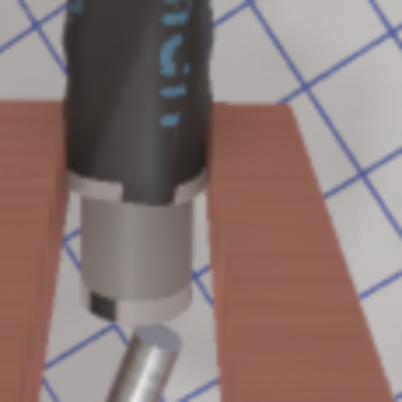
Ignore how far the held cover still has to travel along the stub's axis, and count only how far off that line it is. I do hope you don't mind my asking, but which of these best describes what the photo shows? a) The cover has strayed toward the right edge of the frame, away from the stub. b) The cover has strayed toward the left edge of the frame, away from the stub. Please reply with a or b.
b

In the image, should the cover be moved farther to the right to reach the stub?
Yes

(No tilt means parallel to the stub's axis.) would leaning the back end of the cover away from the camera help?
yes

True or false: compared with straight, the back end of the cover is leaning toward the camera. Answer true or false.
true

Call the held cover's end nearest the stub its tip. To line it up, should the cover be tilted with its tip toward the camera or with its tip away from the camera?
Tilt it 5° with its tip toward the camera.

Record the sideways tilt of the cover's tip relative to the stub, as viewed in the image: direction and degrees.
Right, 18°
